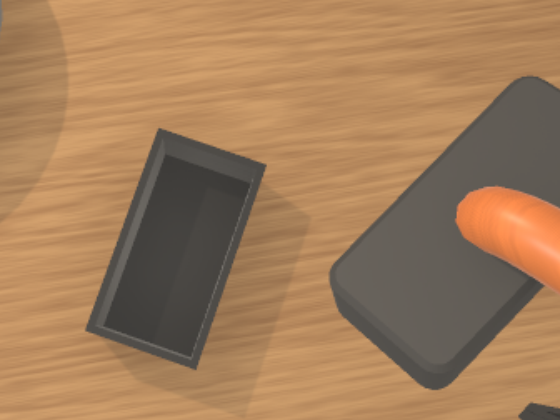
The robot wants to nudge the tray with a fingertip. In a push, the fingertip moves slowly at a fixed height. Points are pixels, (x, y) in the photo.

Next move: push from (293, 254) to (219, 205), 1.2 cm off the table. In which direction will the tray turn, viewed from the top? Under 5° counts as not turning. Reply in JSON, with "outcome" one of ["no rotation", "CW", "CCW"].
{"outcome": "CCW"}
